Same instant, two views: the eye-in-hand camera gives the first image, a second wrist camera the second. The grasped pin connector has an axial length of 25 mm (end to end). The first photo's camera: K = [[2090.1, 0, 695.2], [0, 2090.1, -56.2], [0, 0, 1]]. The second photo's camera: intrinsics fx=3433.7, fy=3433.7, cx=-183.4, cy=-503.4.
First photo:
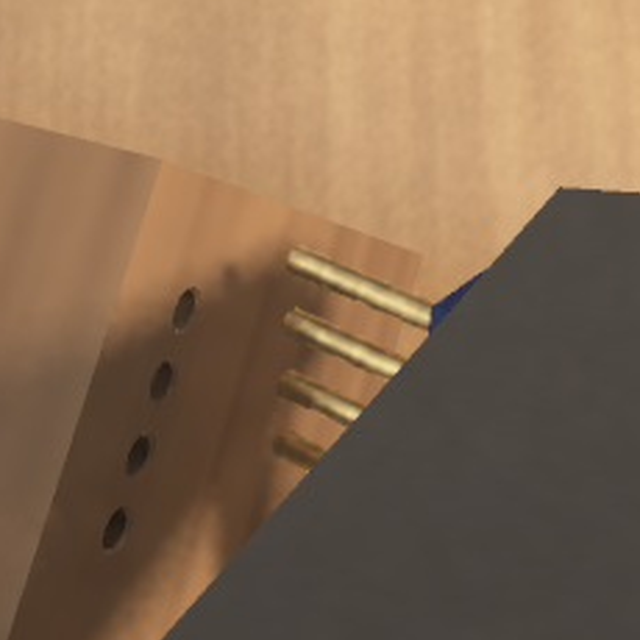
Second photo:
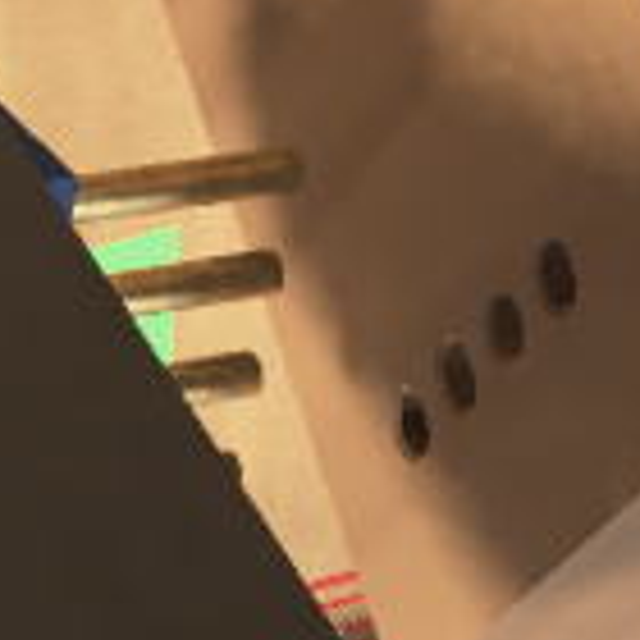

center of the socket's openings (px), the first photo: [152, 419]
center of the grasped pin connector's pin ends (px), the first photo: [288, 352]
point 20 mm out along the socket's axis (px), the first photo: [535, 535]
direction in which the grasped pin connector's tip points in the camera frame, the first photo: [-0.87, -0.28, 0.40]
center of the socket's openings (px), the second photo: [477, 353]
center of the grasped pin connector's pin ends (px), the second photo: [260, 322]
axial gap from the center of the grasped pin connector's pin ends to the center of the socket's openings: 4.0 mm
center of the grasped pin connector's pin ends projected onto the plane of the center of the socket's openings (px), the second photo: [377, 305]
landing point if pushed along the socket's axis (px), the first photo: [217, 332]
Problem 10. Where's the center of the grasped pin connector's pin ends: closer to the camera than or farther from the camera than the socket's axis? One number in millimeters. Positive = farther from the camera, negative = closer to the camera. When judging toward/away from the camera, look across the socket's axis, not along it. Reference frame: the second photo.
5.5
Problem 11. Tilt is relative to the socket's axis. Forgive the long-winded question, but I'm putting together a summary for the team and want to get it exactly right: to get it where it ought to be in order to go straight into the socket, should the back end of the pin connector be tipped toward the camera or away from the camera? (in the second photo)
Away
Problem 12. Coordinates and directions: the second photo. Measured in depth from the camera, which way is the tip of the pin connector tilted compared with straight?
Away from the camera
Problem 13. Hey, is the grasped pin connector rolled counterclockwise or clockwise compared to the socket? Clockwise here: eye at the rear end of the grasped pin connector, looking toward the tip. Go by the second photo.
counterclockwise
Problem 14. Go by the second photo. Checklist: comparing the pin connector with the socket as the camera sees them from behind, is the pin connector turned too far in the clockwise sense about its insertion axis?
No
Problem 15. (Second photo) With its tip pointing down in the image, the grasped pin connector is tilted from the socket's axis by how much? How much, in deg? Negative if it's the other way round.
-1
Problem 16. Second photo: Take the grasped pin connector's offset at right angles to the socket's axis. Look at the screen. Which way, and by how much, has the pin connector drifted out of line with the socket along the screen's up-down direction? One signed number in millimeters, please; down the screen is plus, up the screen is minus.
-1.8 mm
